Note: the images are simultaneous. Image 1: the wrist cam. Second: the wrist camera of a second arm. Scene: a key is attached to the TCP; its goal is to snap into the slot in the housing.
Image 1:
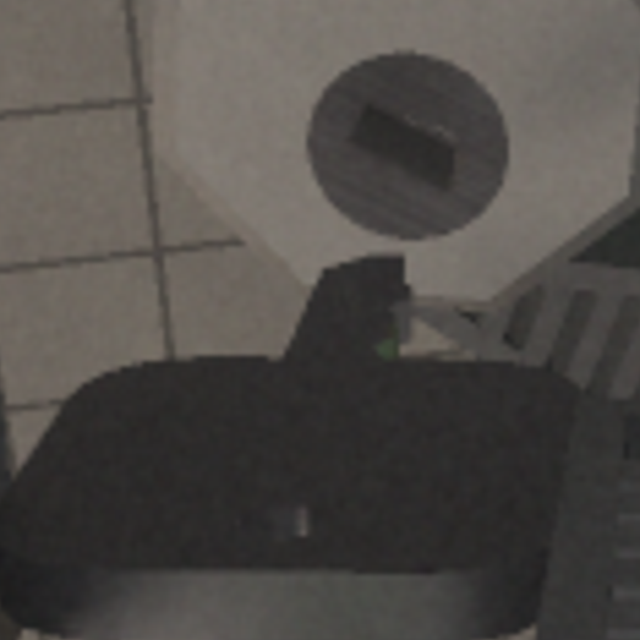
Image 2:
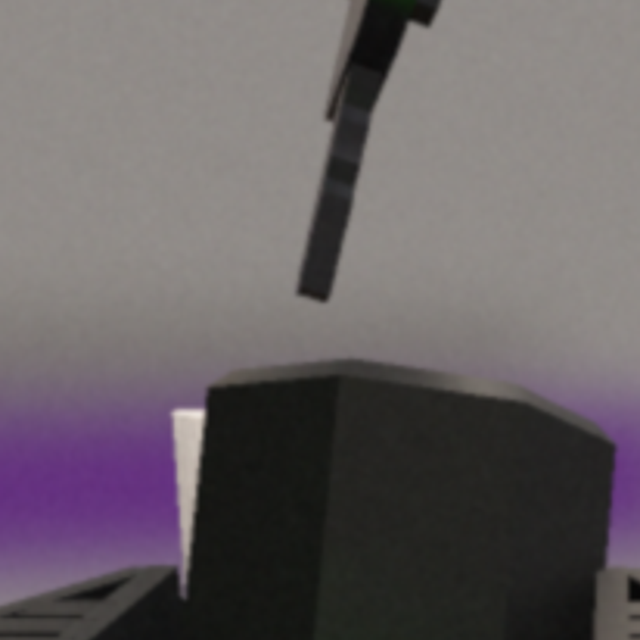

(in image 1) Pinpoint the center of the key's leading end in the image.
(387,275)
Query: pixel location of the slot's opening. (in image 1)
(408,148)
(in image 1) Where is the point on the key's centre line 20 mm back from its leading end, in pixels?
(346,387)
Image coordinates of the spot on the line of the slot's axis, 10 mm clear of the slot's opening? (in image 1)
(398,208)
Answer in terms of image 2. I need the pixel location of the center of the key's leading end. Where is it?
(313,295)
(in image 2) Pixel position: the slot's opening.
(362,406)
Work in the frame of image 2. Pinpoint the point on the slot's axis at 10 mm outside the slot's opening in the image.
(373,293)
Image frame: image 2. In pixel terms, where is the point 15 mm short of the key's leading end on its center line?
(349,136)
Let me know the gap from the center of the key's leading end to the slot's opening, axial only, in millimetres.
9.1
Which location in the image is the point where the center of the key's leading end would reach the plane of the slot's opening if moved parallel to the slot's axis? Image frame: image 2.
(302,398)
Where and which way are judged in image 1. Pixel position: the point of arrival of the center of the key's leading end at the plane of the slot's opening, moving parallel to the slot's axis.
(397,217)
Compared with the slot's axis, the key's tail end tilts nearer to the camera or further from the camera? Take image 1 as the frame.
nearer
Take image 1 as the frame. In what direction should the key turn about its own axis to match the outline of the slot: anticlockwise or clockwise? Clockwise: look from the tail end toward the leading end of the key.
clockwise
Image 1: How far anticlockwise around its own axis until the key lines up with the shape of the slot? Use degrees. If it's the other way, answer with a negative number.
-28
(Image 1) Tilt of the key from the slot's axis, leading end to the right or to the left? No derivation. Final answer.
right
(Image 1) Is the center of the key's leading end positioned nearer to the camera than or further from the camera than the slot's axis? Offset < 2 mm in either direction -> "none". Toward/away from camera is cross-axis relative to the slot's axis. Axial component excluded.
further
